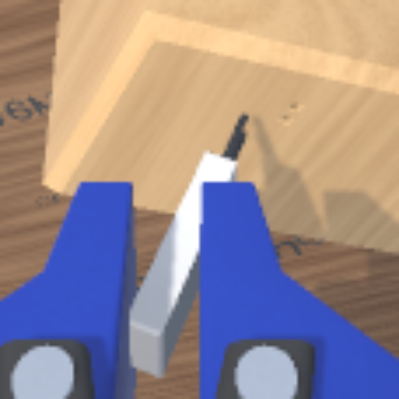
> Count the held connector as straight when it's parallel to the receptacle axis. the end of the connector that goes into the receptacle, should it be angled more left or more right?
left
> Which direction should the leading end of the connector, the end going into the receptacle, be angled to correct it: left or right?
left
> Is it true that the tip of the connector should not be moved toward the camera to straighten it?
No
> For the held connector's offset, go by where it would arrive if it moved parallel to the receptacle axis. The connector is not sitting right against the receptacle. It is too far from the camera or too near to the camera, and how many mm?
Too near to the camera, by 1.9 mm.
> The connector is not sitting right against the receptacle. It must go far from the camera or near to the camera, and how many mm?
Far from the camera, by 1.9 mm.
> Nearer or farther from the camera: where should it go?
farther
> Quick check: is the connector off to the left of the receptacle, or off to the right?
It's off to the left.
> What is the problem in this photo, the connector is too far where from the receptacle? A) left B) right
A
